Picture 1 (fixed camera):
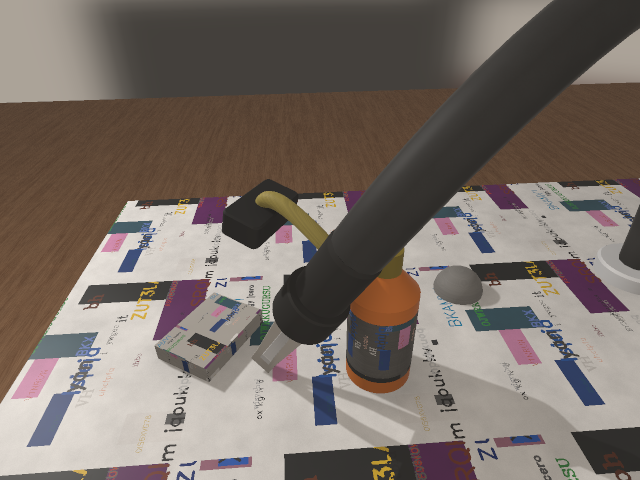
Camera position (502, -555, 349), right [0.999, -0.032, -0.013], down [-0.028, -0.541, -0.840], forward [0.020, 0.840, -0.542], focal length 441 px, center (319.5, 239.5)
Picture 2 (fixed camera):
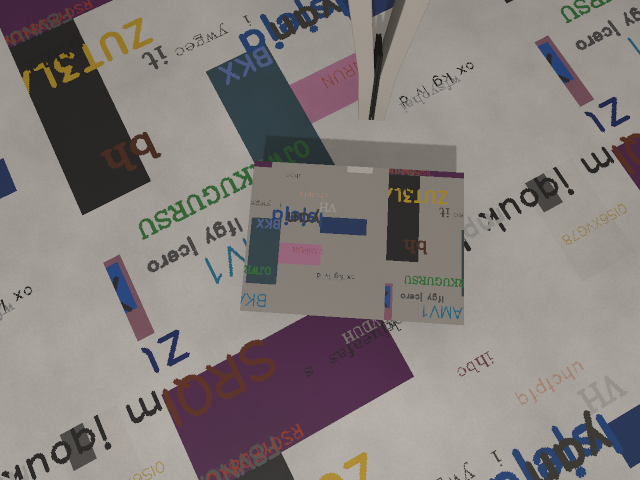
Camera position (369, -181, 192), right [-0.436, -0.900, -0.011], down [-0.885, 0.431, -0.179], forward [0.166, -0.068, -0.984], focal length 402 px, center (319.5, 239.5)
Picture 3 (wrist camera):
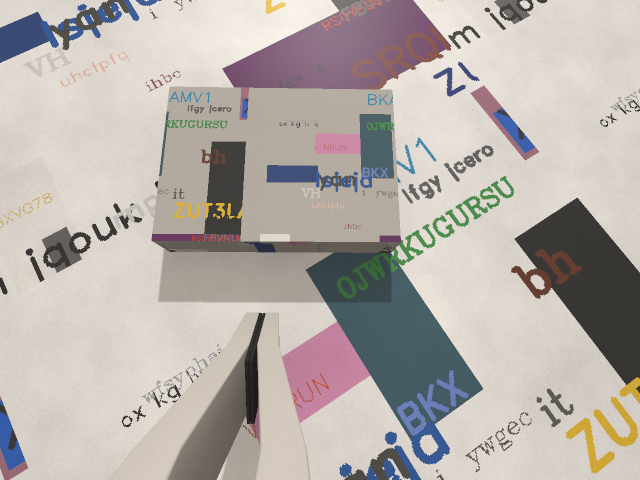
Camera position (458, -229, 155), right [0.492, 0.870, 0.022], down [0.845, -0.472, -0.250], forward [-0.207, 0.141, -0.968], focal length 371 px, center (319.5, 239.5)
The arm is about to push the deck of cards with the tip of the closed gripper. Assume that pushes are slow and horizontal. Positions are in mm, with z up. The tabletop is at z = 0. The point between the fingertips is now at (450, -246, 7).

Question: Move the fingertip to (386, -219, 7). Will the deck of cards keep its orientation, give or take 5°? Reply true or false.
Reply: false

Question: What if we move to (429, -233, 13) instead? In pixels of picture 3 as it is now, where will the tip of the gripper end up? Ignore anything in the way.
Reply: (265, 273)
